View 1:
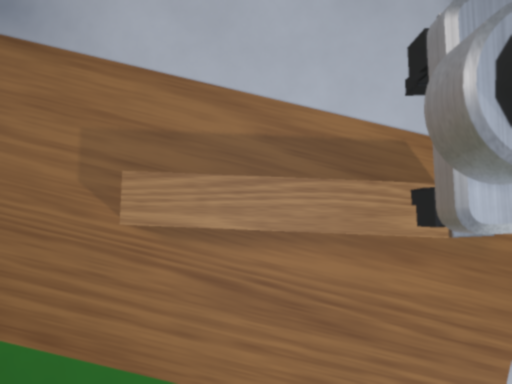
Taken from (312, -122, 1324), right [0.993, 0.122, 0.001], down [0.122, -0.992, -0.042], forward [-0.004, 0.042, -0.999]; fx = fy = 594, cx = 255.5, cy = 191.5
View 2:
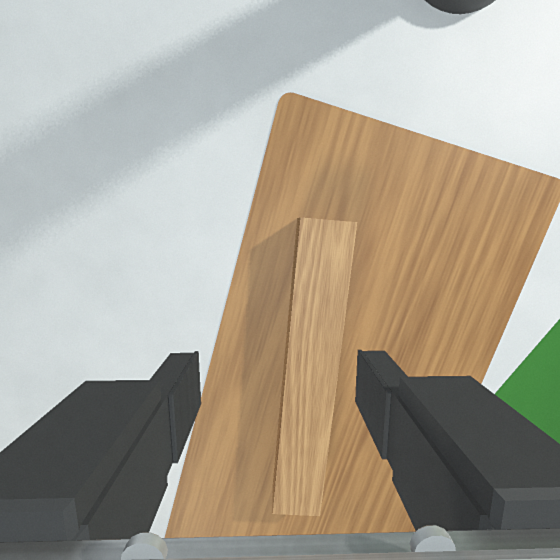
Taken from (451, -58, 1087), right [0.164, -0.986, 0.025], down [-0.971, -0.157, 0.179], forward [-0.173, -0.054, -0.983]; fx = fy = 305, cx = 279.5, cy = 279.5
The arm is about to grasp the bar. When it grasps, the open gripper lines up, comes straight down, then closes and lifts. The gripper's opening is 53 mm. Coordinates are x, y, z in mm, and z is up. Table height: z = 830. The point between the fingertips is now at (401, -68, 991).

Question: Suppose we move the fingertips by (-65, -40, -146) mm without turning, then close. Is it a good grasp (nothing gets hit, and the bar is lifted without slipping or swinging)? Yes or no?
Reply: Yes

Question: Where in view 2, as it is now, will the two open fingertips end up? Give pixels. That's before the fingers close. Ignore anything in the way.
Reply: (278, 369) and (340, 369)

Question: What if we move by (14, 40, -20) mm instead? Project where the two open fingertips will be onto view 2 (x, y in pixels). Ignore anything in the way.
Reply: (114, 305) and (251, 305)

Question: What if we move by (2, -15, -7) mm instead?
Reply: (245, 369) and (391, 367)

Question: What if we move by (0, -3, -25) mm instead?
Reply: (222, 349) and (347, 347)

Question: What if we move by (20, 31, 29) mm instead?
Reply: (47, 340) and (278, 338)

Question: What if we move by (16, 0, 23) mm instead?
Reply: (187, 363) and (392, 361)

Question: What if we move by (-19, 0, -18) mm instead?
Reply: (205, 397) and (334, 395)

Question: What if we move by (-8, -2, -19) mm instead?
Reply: (215, 372) and (345, 370)
